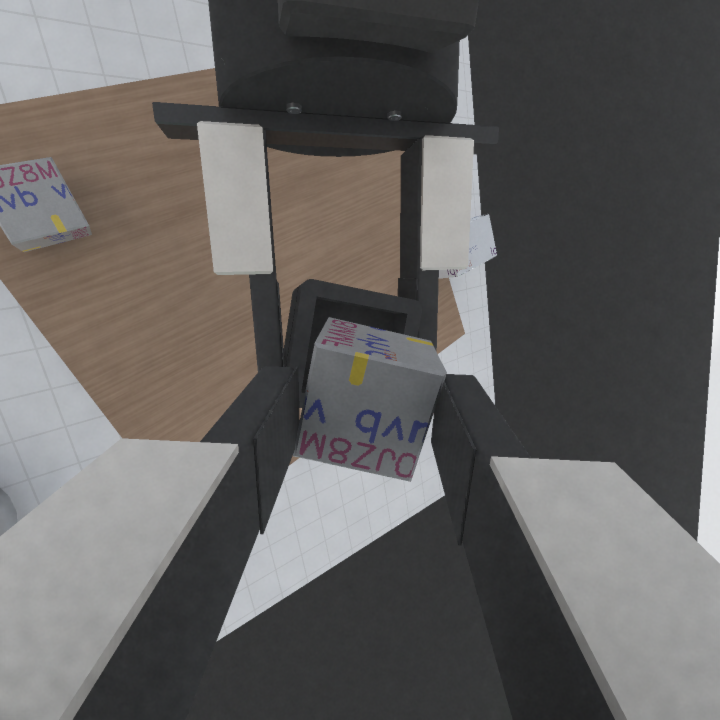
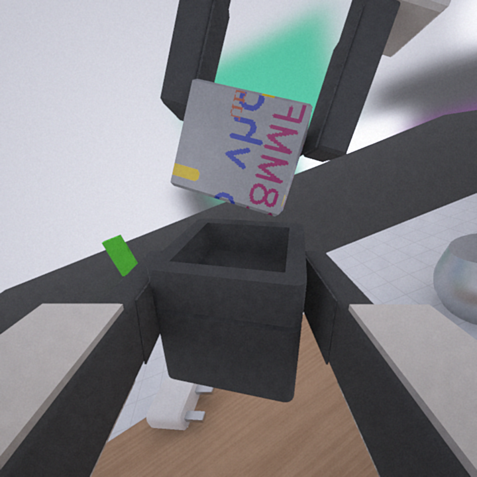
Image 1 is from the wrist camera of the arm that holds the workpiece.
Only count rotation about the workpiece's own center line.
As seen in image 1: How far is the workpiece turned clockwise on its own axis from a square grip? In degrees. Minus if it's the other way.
11
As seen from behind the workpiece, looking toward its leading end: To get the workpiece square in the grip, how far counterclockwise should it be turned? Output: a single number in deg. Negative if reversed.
11
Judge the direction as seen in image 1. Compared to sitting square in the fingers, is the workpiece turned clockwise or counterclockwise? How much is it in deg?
clockwise, 11 degrees
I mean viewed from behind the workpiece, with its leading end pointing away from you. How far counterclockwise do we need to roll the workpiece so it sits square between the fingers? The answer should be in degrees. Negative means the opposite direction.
11
